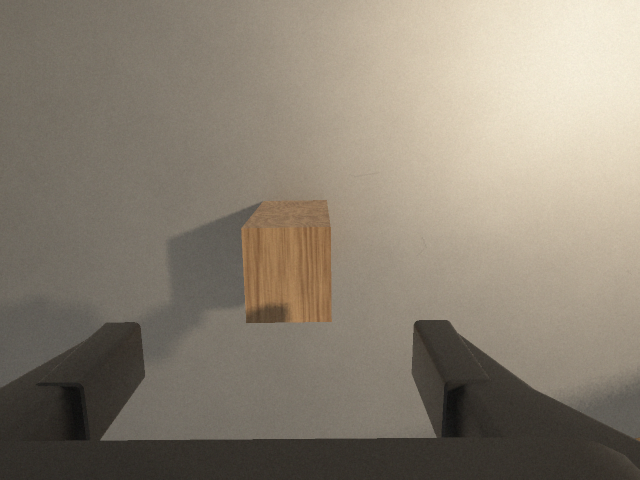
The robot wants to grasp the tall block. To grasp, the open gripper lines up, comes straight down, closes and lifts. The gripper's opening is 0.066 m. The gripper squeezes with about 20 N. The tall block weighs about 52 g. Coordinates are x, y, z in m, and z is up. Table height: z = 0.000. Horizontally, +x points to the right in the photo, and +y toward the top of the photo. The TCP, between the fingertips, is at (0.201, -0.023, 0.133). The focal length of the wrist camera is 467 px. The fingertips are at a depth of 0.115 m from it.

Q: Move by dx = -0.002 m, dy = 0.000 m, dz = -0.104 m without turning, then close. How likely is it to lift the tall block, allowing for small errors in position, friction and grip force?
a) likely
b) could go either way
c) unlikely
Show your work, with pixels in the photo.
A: Open fingertips: (222, 249) and (364, 248)
Their height above the table: 0.029 m
Way in: clear.
The fingers overlap it by 0.043 m from their tips.
Width at the pads: 0.032 m
Once gripped, the pads press on it head-on.
Weight: about 52 g
Center of mass: (292, 252), 0.001 m horizontally from the middle of where it's gripped
The pads can hold that.
Answer: a

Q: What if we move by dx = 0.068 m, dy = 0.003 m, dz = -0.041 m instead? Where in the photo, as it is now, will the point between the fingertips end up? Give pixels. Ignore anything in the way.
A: (493, 285)

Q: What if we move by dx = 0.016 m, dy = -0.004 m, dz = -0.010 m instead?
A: (342, 346)
